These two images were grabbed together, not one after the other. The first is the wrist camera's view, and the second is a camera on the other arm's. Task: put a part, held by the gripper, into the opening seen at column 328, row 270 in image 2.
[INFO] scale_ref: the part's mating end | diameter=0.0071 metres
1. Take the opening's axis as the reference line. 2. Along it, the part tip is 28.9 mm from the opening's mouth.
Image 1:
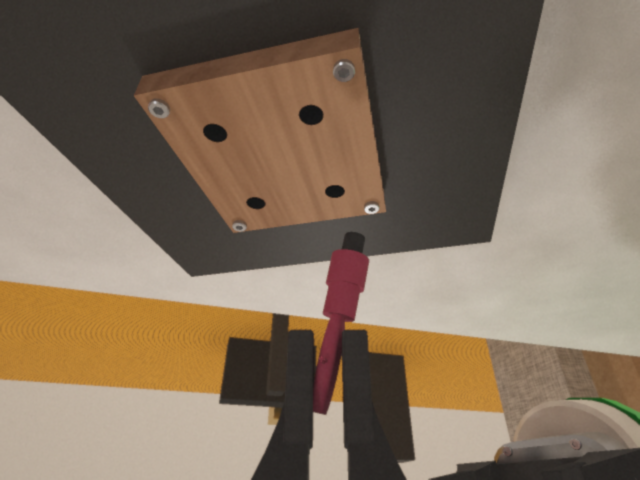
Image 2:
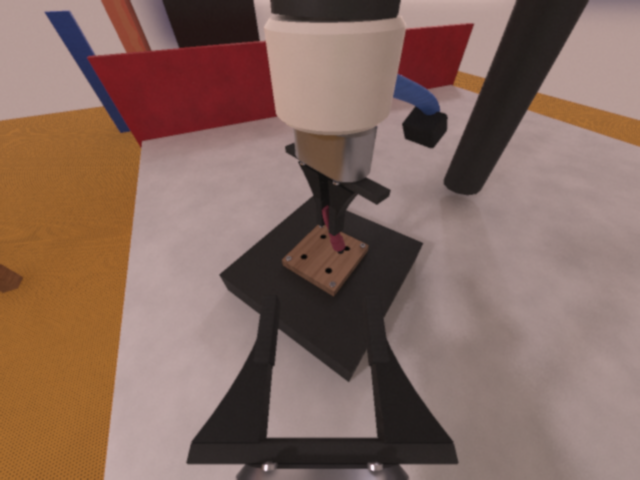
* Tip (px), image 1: (355, 236)
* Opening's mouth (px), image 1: (334, 191)
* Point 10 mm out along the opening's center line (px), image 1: (335, 211)
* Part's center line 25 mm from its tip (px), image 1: (340, 308)
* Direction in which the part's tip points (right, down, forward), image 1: [0.21, -0.89, 0.40]
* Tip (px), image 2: (340, 251)
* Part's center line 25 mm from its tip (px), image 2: (334, 234)
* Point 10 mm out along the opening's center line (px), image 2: (328, 265)
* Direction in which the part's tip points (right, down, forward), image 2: [0.29, 0.68, 0.67]
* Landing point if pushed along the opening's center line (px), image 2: (339, 268)
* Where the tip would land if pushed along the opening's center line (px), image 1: (351, 173)
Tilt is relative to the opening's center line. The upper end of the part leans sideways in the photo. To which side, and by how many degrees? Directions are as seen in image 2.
Left, 16°
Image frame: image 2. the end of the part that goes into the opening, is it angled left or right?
right
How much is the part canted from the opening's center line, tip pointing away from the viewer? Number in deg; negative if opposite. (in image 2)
-1
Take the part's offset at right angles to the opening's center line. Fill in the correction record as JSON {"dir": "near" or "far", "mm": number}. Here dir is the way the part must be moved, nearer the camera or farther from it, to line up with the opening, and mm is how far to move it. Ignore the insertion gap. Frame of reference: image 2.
{"dir": "near", "mm": 3}
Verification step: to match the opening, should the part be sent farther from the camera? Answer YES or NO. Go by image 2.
NO
